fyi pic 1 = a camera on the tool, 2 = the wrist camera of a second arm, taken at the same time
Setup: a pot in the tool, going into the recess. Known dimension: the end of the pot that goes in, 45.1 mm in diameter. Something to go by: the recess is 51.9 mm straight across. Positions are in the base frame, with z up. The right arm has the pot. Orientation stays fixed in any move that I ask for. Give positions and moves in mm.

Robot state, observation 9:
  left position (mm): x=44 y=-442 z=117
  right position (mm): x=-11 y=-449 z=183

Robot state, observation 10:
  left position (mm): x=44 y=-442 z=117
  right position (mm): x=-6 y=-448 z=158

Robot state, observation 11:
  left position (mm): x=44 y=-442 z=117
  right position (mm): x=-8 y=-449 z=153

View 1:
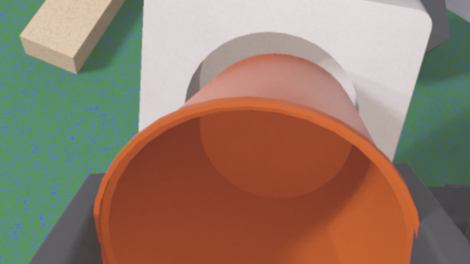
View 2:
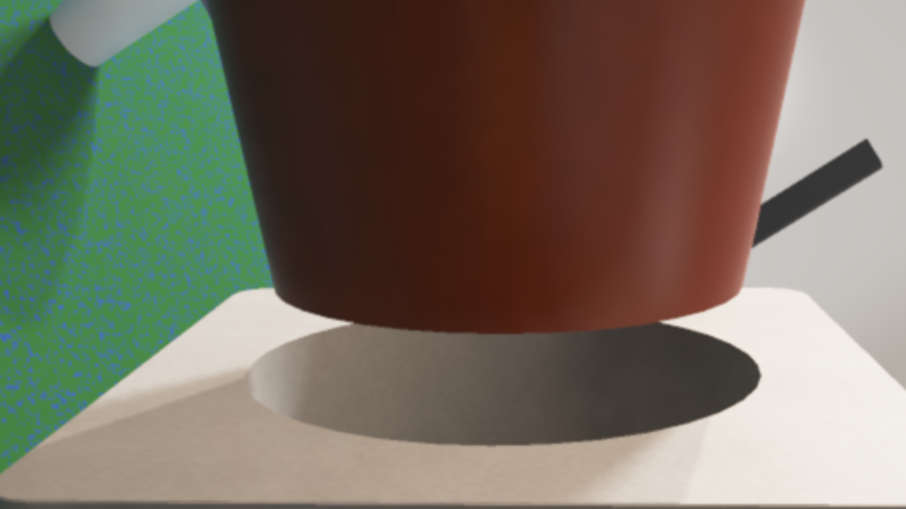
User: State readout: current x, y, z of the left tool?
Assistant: x=44 y=-442 z=117
